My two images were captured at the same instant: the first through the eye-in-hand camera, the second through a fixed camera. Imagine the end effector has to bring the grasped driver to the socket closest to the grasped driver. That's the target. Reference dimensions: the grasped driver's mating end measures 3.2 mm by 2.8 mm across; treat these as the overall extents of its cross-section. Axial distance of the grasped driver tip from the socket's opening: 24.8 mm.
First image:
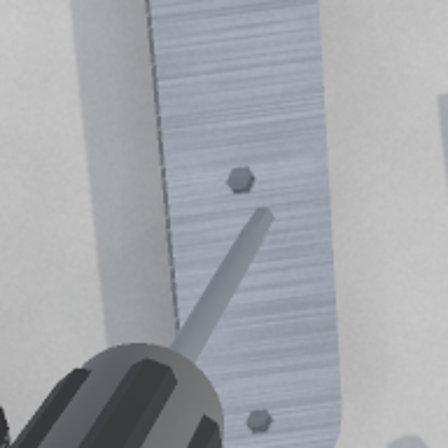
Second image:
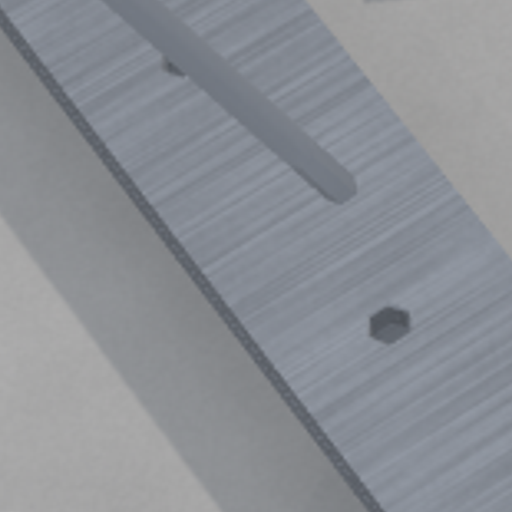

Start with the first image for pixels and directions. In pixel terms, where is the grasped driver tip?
(263, 217)
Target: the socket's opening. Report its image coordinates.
(240, 181)
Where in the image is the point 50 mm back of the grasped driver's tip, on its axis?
(203, 319)
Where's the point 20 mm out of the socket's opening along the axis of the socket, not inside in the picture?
(261, 210)
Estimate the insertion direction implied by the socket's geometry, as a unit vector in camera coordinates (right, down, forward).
[-0.05, -0.43, 0.90]
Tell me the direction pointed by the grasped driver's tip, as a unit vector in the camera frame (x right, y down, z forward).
[0.23, -0.44, 0.87]
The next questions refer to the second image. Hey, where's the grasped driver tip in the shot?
(342, 189)
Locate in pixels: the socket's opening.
(388, 323)
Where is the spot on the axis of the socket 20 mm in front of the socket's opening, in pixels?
(355, 214)
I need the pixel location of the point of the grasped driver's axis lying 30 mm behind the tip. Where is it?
(202, 64)
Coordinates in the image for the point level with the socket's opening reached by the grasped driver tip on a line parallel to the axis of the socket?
(383, 326)
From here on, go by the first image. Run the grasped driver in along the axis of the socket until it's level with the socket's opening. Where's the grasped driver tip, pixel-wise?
(237, 181)
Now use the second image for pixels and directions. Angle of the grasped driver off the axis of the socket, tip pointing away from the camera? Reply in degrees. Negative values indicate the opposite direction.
5
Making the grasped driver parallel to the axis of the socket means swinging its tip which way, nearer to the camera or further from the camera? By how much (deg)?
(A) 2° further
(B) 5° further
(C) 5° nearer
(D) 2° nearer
C
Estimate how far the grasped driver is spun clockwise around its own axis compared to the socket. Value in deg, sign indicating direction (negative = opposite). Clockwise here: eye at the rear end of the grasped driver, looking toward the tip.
2
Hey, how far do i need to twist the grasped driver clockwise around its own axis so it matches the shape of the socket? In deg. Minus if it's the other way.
-2
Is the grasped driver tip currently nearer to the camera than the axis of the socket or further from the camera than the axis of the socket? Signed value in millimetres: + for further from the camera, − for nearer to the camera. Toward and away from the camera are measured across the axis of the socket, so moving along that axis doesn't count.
-0.1
